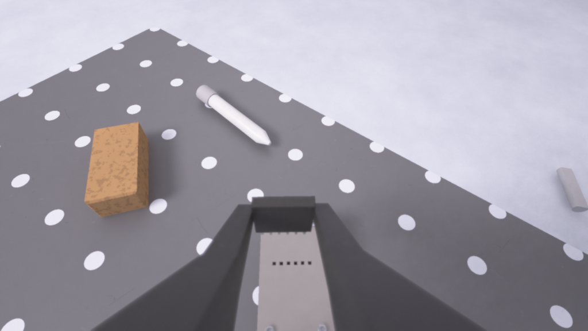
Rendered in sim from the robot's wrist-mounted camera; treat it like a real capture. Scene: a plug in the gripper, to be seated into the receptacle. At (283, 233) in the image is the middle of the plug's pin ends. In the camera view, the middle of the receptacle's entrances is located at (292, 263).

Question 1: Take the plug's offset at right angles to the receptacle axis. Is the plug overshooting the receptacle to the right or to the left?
left
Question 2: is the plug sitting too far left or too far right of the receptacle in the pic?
too far left
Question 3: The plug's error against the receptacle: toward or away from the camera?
Away
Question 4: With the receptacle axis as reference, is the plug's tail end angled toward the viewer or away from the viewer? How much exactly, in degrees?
1° toward
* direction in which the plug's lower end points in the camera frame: [-0.03, 0.58, 0.81]
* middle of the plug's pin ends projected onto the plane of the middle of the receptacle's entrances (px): (283, 257)
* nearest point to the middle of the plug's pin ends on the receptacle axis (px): (293, 240)
